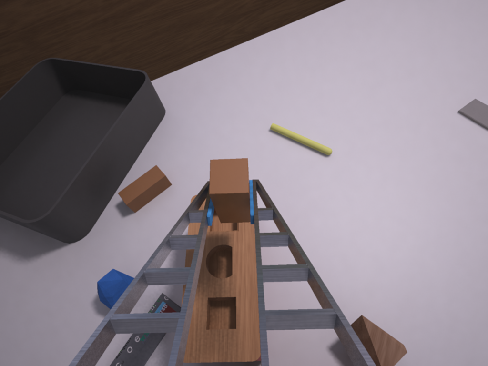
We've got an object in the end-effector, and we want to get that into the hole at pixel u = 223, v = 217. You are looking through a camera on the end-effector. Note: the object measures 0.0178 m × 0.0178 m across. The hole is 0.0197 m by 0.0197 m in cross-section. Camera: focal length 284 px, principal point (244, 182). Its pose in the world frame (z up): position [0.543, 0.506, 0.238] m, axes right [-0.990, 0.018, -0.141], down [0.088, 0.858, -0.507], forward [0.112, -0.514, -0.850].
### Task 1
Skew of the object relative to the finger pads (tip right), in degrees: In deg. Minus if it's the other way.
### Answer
0
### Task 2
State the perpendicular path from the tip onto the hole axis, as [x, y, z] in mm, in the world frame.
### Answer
[10.9, -9.9, 1.1]
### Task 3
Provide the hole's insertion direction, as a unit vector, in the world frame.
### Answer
[0.10, 0.00, -0.99]
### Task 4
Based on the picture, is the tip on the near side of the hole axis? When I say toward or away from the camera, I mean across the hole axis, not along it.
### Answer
yes
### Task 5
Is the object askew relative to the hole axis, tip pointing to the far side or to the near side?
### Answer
far side
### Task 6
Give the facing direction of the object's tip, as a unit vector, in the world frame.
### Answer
[0.10, -0.11, -0.99]
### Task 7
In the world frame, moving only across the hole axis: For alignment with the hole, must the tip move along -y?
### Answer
yes
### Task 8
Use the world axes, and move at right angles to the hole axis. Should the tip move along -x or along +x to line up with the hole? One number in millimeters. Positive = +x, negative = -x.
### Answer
+10.9
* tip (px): (235, 208)
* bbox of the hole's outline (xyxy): [209, 204, 237, 230]
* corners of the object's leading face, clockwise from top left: (221, 195), (250, 194), (251, 222), (220, 223)
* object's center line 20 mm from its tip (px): (233, 195)
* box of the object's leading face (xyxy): [220, 194, 251, 223]
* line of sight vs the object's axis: 20°
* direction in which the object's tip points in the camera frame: [0.04, 0.42, 0.91]
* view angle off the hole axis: 25°
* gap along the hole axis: 34.6 mm
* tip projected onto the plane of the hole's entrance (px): (238, 229)
